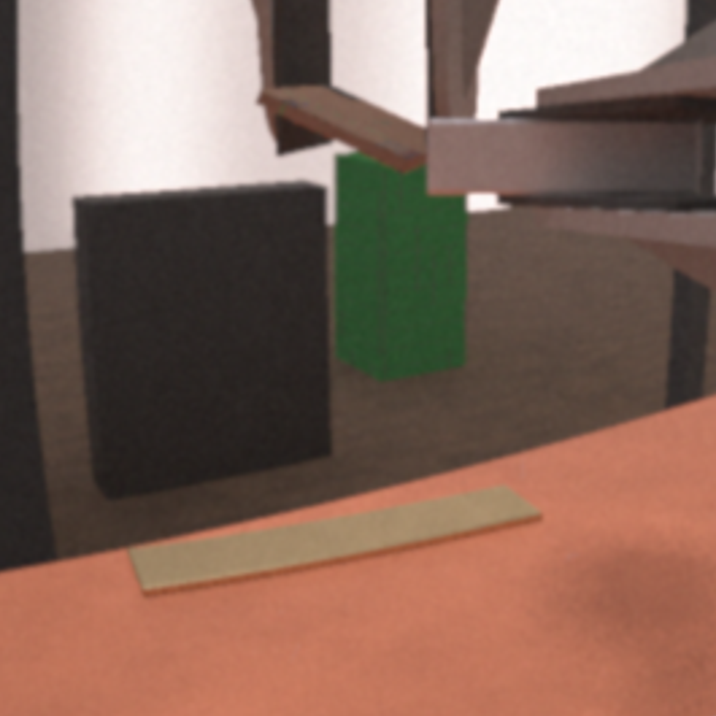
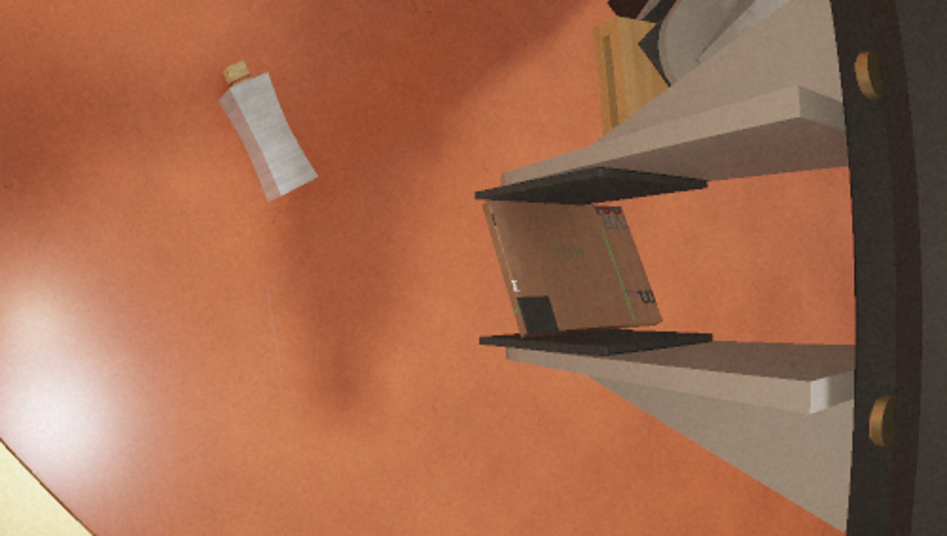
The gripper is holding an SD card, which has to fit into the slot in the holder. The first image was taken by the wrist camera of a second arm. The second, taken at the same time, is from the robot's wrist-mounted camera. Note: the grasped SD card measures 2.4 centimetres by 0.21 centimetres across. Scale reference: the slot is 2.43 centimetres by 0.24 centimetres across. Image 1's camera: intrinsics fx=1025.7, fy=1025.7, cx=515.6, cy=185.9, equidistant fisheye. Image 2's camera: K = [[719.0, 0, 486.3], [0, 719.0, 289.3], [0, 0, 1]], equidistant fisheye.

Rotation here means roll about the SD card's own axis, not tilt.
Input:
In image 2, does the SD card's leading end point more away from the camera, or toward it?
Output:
away
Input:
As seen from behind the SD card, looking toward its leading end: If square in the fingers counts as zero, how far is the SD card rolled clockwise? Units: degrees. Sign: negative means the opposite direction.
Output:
-24
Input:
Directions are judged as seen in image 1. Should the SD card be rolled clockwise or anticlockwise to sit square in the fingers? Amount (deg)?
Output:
24° anticlockwise
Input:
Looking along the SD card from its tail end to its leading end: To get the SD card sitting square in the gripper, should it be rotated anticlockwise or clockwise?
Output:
clockwise
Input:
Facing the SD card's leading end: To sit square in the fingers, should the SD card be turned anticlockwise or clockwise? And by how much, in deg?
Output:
24° anticlockwise
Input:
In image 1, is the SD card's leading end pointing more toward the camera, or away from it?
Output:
toward
